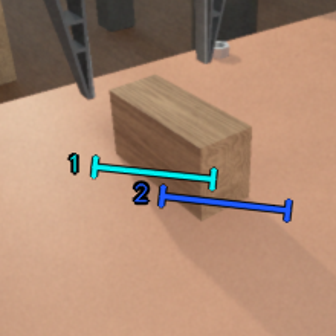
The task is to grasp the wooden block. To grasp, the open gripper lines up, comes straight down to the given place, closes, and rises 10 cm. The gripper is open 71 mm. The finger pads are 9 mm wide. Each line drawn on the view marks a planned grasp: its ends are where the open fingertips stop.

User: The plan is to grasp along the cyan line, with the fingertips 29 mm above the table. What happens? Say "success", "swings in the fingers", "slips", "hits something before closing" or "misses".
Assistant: hits something before closing
